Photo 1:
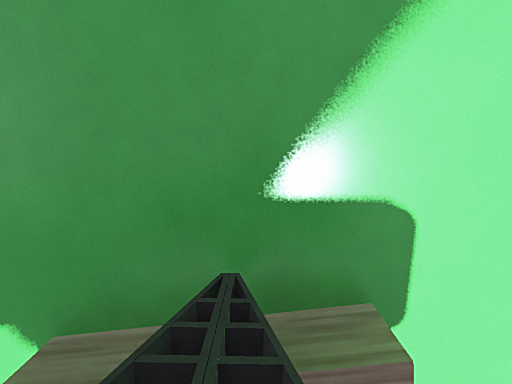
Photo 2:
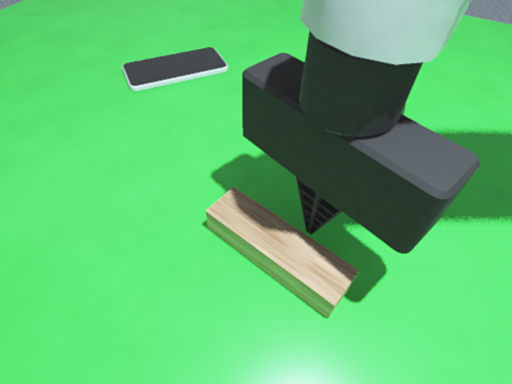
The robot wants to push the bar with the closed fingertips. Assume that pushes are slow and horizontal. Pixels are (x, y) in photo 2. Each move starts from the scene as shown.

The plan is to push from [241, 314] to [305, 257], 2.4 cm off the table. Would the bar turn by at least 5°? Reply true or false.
true

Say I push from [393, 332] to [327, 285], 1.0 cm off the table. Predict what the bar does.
It slides along with almost no turn.

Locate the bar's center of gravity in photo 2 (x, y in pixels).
[276, 247]

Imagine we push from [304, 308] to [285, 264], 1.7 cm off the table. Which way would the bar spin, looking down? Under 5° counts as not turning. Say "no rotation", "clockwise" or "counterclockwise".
counterclockwise

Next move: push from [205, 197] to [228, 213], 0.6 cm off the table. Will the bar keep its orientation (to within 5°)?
Yes.
